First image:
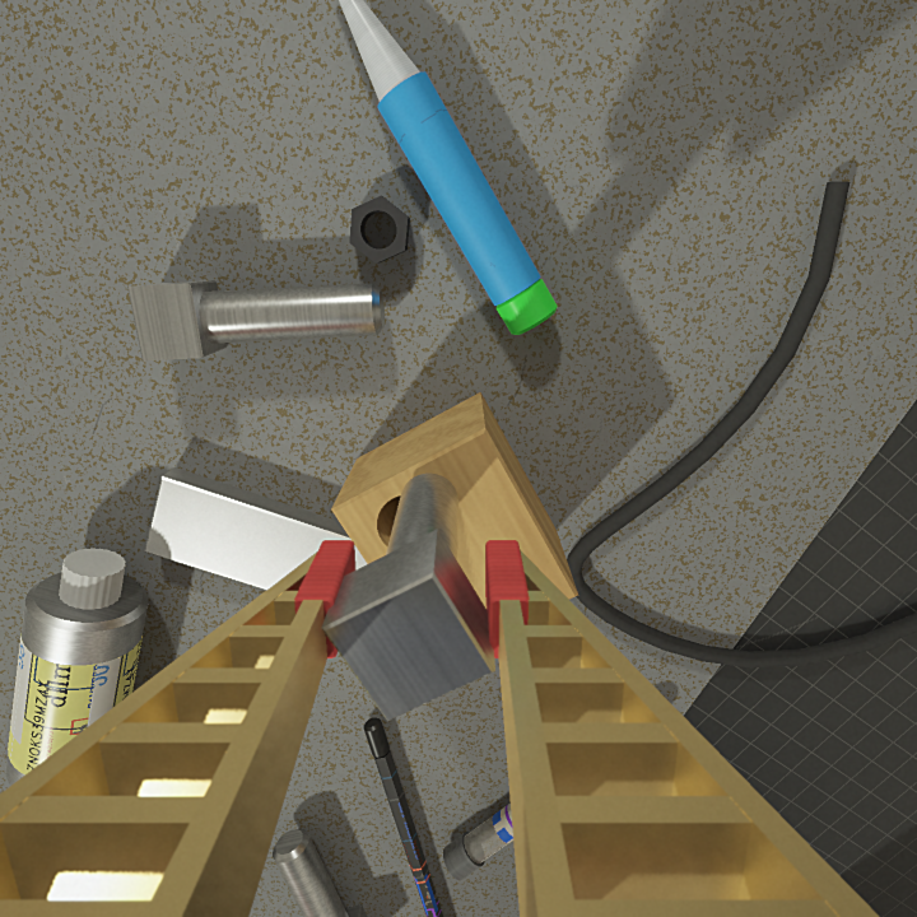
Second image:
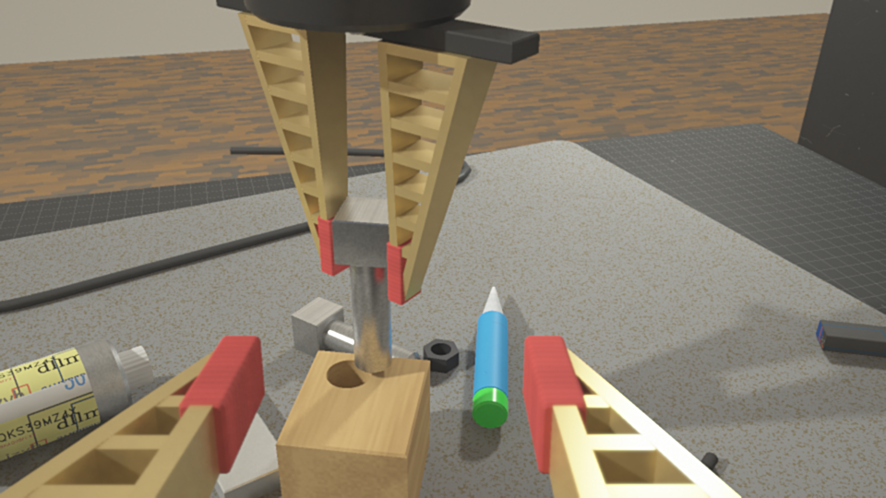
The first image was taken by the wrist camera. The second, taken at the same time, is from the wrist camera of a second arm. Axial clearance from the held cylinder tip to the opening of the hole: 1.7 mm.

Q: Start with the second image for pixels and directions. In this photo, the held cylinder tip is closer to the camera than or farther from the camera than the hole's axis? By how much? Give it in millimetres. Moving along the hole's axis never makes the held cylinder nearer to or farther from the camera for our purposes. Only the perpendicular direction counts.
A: Farther, 2.5 mm
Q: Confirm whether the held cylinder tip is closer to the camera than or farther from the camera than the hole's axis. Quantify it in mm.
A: Farther, 2.5 mm
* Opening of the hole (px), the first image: [410, 525]
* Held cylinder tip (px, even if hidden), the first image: [429, 497]
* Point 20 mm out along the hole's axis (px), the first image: [403, 559]
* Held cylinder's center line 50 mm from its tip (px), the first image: [417, 593]
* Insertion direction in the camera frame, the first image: [0.00, -0.31, 0.95]
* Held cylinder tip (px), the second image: [373, 364]
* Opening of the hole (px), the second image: [348, 373]
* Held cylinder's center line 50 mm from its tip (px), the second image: [369, 255]
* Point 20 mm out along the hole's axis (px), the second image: [346, 332]
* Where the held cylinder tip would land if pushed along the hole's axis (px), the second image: [373, 368]
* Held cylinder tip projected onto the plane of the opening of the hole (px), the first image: [430, 495]
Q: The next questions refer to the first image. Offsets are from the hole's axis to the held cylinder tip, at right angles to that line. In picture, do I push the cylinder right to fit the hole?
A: No
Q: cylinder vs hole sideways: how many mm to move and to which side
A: 3.9 mm, left
